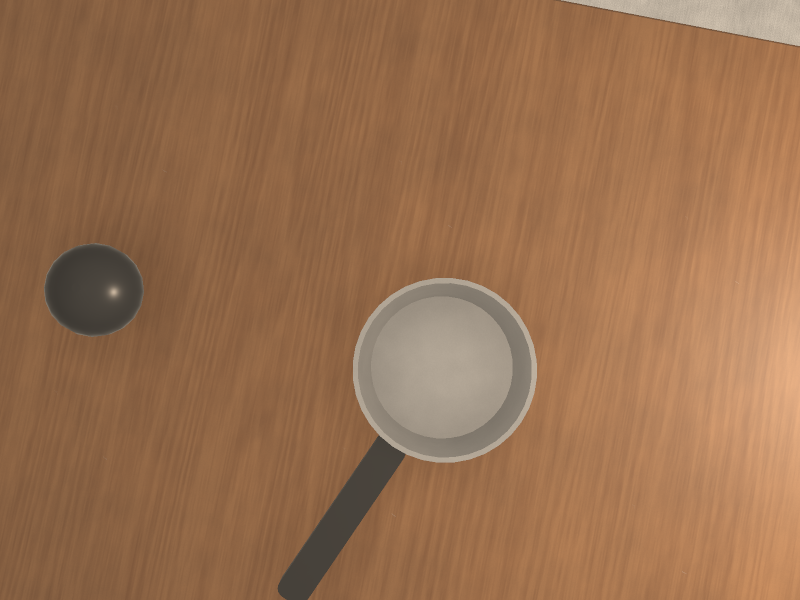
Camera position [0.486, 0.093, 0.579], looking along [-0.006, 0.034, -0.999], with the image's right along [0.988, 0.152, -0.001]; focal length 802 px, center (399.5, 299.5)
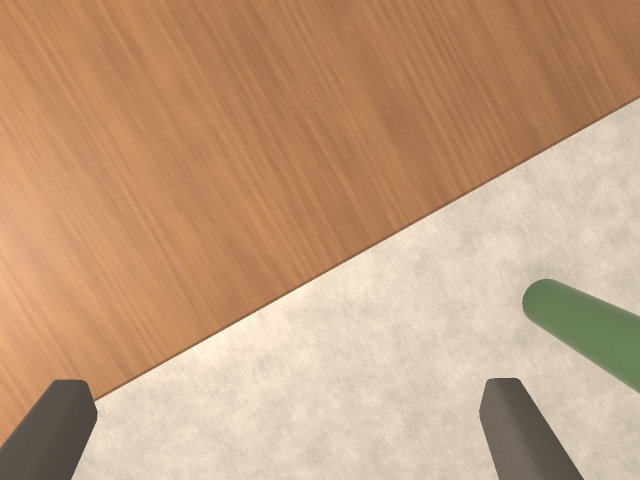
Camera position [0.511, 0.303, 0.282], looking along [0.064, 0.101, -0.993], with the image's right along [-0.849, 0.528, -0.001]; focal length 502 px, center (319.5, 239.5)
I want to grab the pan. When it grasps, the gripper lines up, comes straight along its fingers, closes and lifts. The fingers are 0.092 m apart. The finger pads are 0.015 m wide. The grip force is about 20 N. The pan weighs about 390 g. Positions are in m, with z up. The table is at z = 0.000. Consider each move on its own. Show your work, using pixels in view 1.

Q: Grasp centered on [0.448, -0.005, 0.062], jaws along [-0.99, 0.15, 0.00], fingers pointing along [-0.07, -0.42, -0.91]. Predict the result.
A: Open fingertips: [251, 448] and [387, 491]
Their height above the table: 0.062 m
Way in: clear.
Between the pads: nothing. They close 0.023 m short of it.
Answer: The fingers miss it, and close on air.

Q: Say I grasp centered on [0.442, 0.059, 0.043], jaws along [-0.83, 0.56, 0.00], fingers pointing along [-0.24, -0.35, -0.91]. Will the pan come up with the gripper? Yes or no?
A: Open fingertips: [278, 321] and [379, 415]
Their height above the table: 0.043 m
Way in: clear.
The fingers overlap it by 0.003 m from their tips.
They meet a corner or a slope.
That's too steep for friction to hold.
Answer: No
